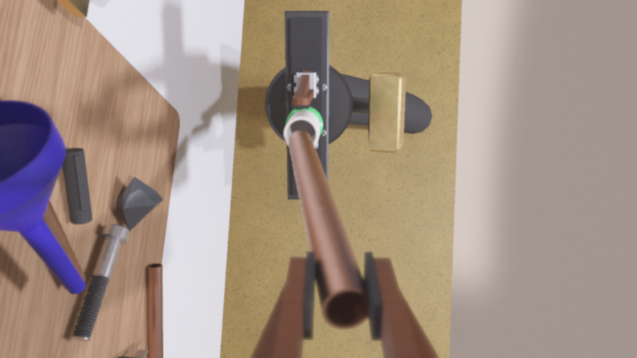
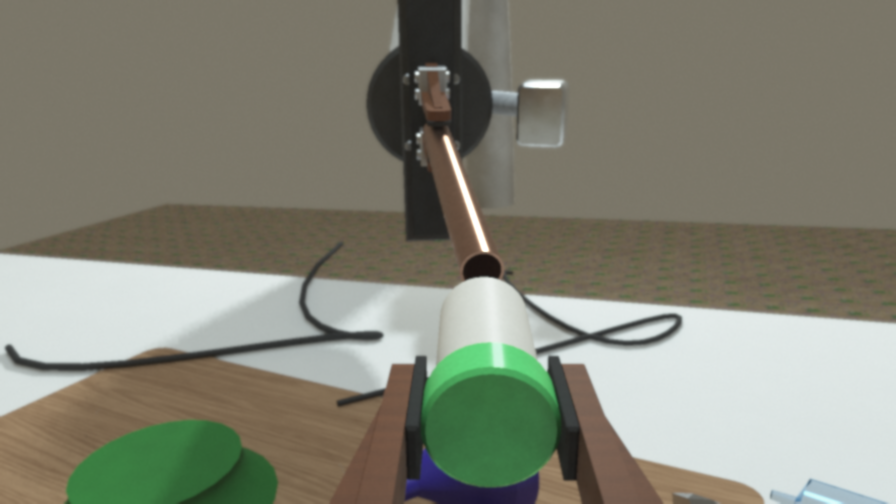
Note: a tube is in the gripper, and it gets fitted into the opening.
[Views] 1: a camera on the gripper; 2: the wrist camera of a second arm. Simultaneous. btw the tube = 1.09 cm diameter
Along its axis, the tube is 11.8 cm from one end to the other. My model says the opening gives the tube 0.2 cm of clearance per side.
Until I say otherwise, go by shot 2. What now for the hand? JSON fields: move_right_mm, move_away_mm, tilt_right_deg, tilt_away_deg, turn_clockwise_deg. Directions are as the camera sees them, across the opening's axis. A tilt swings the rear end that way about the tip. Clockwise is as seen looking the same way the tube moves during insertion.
{"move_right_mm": -0.4, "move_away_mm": 0.8, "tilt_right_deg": 7, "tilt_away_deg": 8, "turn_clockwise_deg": 0}
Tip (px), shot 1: [300, 142]
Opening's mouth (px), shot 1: [301, 134]
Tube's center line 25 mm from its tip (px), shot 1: [305, 161]
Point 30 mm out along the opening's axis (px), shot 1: [297, 145]
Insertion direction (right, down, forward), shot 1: [0.01, -0.25, 0.97]
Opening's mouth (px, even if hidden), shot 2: [483, 317]
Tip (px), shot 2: [482, 271]
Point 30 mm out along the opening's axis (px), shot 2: [480, 266]
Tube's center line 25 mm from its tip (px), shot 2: [467, 228]
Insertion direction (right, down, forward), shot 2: [-0.02, 0.33, -0.94]
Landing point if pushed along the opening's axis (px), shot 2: [485, 313]
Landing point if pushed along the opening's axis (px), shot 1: [302, 133]

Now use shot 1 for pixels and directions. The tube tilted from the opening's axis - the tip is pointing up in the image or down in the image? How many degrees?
8° up

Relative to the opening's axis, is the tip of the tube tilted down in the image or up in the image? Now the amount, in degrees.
8° up
